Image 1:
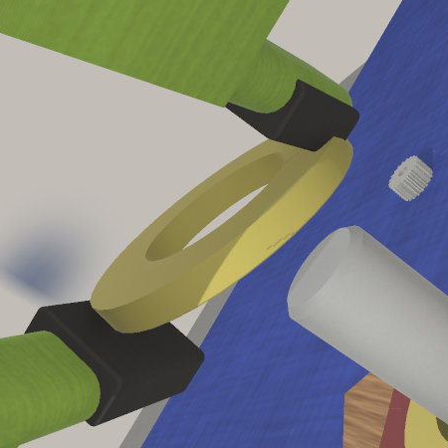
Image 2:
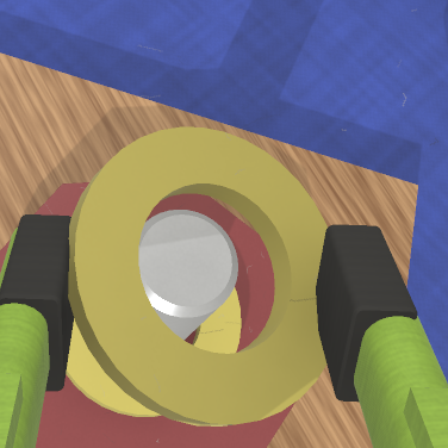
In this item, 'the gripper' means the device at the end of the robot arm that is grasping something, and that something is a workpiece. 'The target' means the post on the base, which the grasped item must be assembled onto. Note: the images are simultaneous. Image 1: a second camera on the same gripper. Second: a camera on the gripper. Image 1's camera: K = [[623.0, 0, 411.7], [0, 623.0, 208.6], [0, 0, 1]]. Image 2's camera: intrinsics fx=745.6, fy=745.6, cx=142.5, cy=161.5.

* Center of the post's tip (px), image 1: (318,266)
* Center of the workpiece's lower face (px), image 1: (235,226)
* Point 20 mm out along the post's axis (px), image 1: (246,213)
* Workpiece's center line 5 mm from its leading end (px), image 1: (218,207)
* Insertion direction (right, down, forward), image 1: [0.71, 0.60, 0.37]
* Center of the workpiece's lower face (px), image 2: (203,272)
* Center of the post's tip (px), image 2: (185,259)
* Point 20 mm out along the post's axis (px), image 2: (206,231)
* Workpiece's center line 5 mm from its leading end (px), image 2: (215,266)
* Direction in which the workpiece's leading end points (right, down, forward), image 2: [-0.40, 0.36, 0.84]
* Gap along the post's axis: 21.9 mm
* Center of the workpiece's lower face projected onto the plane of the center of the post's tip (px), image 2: (180,299)
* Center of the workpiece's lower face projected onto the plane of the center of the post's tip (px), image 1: (319,286)

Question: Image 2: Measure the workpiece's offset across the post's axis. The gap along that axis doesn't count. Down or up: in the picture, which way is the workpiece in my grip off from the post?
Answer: down

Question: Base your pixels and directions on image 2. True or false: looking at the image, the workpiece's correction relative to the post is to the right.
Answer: True

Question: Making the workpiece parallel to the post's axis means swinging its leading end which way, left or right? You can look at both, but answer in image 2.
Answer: Right

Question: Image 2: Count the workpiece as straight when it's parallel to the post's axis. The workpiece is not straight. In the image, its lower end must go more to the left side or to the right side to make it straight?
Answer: right

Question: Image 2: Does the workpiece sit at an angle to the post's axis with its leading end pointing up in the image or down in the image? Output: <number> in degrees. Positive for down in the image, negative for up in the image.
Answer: -1

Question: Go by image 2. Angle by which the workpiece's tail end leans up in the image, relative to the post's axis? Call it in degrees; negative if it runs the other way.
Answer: -1

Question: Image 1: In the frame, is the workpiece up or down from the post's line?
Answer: It's down from the line in the frame.

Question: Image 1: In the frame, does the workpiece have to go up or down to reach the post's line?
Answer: It has to go up in the frame.
